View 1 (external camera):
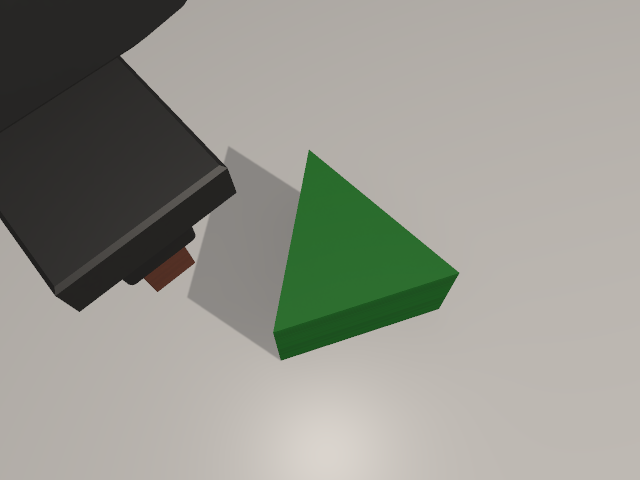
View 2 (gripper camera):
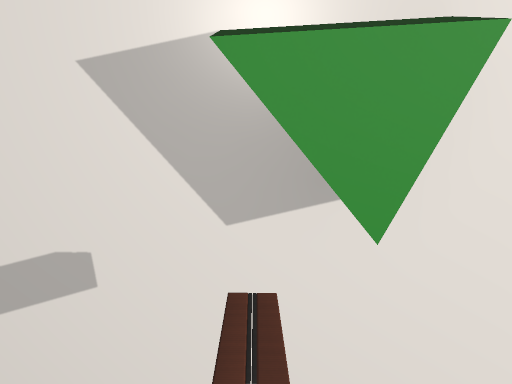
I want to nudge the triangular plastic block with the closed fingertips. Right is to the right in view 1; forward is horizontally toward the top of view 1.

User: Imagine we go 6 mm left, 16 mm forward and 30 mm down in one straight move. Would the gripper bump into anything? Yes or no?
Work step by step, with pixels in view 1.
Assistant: Path of the gripper's tip: [165, 263] to [174, 256]
Height above the table: 55 mm to 25 mm
Nothing is in the way.
Answer: No
